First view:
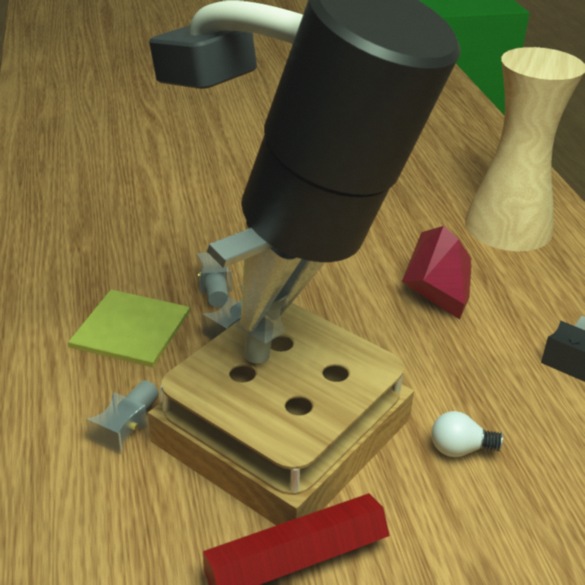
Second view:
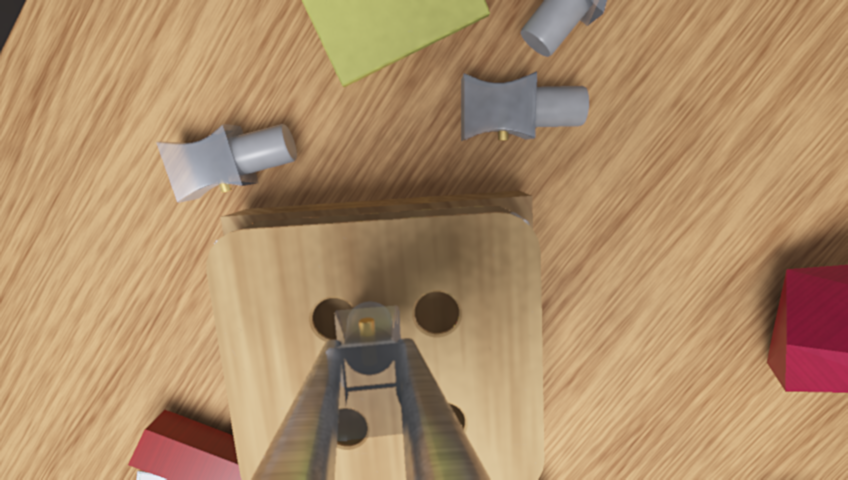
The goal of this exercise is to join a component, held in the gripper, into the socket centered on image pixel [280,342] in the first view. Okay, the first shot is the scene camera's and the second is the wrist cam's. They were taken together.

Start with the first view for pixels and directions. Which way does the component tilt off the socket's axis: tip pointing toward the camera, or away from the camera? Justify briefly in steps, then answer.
If it were straight, the component would be seen about 49° from end-on
It's seen about 54° from end-on
Its back end leans 54 - 49 = 5° away from the camera, so its tip points toward the camera
Answer: toward
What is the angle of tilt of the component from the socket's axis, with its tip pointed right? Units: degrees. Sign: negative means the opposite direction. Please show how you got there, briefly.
Tip at (256, 356)
20 mm back along its center line: (260, 328)
If it were straight, that would be at (257, 330)
The difference has a component of 3.0 px right
At about 1.74 px/mm, that's 3.0 / 1.74 = 1.7 mm
Its back end leans asin(1.7 / 20) = 5° that way, so its tip points left
Answer: -5
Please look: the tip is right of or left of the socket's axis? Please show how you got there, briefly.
Tip at (256, 356), socket at (280, 342)
Gap along the axis ≈ 3.9 mm
Pushed straight in, it lands at (256, 361)
Its miss has a component of 23.4 px left
Scale that way ≈ 1.67 px/mm
Offset = 23.4 / 1.67 = 14.0 mm
Answer: left
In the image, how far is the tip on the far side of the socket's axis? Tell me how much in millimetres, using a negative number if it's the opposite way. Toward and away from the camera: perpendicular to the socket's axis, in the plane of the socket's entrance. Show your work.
The first view: tip at (256, 356), socket at (280, 342)
The second view: tip at (369, 322), socket at (436, 313)
Let g be the gap along the axis, d the offset away from the first view's camera, and s the offset to the right in the first view
s ≈ -14.0 mm
In the first view it looks -8.5 mm out along the axis: 0.76 g + 0.65 d + 0.01 s = -8.5
In the second view it looks 1.6 mm out along the axis: 0.34 g - 0.6 d + 0.73 s = 1.6
Solving: g = 3.9 mm, d = -17.5 mm
Answer: -17.5
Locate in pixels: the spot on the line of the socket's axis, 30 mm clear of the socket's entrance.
(281, 303)
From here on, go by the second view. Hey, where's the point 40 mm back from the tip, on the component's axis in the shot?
(370, 379)
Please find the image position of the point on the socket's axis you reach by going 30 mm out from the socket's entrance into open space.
(439, 350)
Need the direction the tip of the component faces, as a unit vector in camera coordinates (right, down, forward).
[-0.11, -0.21, 0.97]
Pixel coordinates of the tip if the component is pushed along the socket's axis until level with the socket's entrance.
(371, 318)
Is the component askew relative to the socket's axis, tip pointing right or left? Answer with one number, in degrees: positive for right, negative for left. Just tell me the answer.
-7
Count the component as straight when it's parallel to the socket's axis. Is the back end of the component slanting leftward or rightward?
It slants rightward.
